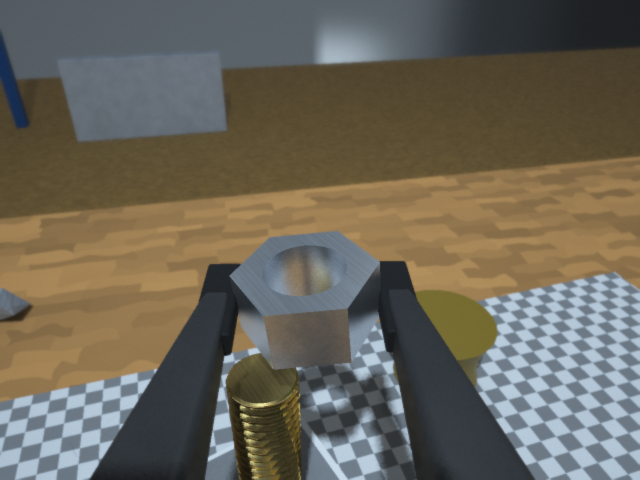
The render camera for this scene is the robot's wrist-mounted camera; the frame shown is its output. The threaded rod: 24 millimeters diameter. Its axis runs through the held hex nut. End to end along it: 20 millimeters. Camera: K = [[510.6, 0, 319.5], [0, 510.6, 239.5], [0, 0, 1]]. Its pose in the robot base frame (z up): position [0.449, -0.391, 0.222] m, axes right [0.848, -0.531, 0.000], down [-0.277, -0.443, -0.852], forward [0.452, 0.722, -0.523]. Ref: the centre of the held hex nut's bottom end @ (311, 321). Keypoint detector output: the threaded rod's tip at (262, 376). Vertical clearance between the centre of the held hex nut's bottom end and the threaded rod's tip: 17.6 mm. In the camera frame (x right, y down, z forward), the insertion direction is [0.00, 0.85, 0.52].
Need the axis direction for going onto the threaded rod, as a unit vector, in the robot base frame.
[0.00, 0.00, -1.00]
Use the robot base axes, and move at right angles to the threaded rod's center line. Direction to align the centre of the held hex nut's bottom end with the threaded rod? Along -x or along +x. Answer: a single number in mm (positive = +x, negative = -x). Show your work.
Move right ≈ -16.2 mm, along [0.89, -0.45, 0.00]
Move to the far side ≈ -5.2 mm, along [0.45, 0.89, 0.00]
x: -16.2 × 0.89 + -5.2 × 0.45 = -16.8 mm
=> -16.8
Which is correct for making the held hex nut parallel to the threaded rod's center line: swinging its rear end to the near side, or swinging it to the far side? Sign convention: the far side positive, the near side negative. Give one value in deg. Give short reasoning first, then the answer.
If it were straight, the held hex nut would be seen about 49° from end-on
It's seen about 48° from end-on
Its rear end leans 49 - 48 = 1° to the near side, so its lower end points to the far side
=> 1
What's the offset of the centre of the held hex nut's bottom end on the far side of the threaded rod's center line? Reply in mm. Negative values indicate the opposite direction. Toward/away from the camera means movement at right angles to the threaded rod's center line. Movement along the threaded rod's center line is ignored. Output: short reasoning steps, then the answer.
Lower end at (311, 321), threaded rod at (262, 376)
Gap along the axis ≈ 17.6 mm
Pushed straight on, it lands at (311, 361)
Its miss has a component of 11.6 px to the far side
Scale that way ≈ 2.25 px/mm
Offset = 11.6 / 2.25 = 5.2 mm
=> 5.2
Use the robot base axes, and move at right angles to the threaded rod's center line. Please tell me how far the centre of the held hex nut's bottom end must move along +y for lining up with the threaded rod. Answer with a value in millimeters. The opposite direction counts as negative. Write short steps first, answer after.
Move right ≈ -16.2 mm, along [0.89, -0.45, 0.00]
Move to the far side ≈ -5.2 mm, along [0.45, 0.89, 0.00]
y: -16.2 × -0.45 + -5.2 × 0.89 = 2.7 mm
=> 2.7
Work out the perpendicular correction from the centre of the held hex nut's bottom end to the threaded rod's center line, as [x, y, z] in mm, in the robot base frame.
[-16.8, 2.8, 0.0]
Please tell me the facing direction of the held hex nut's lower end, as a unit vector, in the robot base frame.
[0.09, -0.02, -1.00]
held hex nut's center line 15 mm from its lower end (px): (306, 283)
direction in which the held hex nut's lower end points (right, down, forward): [0.09, 0.83, 0.54]
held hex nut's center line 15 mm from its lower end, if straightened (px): (310, 282)
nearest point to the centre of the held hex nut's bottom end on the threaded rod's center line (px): (259, 335)
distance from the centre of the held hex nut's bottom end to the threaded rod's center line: 17.0 mm
